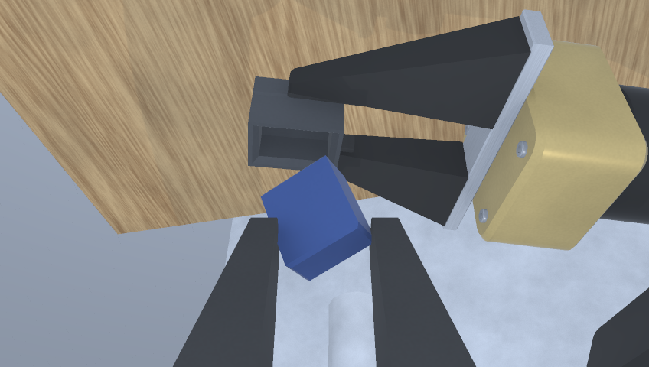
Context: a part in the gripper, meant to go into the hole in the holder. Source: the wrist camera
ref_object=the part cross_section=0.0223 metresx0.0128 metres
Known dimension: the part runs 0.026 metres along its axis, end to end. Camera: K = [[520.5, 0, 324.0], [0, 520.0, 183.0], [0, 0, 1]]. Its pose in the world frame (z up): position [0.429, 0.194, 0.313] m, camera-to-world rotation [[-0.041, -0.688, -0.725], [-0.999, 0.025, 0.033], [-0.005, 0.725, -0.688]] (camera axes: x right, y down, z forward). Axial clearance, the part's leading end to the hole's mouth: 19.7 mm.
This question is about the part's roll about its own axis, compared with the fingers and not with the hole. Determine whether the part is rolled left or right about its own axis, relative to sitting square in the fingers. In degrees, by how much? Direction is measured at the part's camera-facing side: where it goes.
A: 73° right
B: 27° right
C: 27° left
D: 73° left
C

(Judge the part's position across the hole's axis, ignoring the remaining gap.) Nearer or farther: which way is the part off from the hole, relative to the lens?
Nearer

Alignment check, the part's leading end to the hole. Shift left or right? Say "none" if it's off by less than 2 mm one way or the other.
Left

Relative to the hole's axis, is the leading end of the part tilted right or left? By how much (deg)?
20° left

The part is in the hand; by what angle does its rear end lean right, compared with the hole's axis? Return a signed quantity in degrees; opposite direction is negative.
20

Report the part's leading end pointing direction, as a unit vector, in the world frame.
[0.08, 0.34, -0.94]

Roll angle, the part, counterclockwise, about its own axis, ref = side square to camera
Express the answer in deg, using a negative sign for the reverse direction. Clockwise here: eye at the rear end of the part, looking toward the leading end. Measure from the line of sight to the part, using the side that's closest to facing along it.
15

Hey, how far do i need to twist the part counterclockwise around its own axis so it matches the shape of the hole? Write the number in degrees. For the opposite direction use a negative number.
-34

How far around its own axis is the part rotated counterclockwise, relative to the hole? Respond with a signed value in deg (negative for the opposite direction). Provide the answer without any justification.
34

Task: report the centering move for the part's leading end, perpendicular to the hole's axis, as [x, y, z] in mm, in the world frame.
[-5.6, 3.8, -0.4]
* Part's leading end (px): [302, 183]
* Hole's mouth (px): [294, 148]
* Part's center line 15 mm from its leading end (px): [319, 223]
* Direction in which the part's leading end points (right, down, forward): [-0.34, -0.73, 0.60]
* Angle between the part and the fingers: 21°
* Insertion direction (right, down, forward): [0.01, -0.76, 0.64]
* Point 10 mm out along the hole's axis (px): [292, 171]
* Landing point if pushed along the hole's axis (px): [304, 136]
